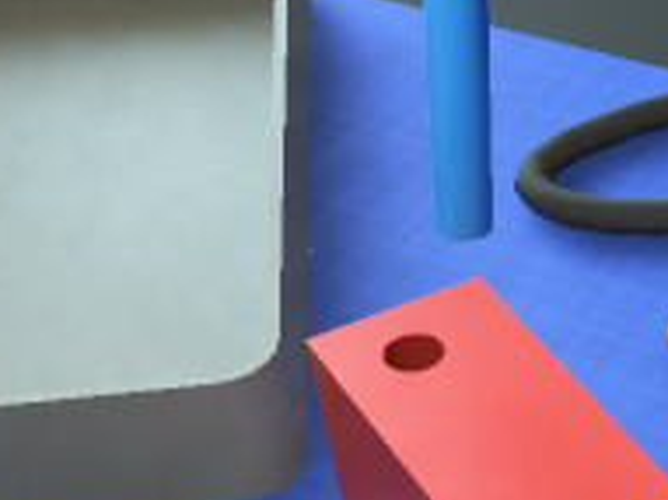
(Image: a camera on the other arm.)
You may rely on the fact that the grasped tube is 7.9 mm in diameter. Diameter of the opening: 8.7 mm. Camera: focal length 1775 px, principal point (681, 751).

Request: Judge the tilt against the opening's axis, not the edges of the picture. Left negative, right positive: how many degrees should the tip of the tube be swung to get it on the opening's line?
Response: 5.1°

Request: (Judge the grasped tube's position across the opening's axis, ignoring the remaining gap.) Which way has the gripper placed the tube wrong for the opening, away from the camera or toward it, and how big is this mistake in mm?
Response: Away from the camera, 4 mm.

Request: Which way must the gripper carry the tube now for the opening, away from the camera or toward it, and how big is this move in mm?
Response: Toward the camera, 4 mm.

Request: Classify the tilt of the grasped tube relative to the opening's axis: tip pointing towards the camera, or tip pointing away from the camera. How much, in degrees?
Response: 1.4° towards
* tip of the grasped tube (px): (463, 225)
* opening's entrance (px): (413, 352)
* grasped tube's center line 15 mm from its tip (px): (460, 119)
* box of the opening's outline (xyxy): [382, 333, 445, 372]
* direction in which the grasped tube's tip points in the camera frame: [-0.06, 0.68, 0.73]
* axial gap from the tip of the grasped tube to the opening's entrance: 17 mm
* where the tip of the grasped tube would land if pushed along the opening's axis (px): (477, 327)
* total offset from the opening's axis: 10 mm
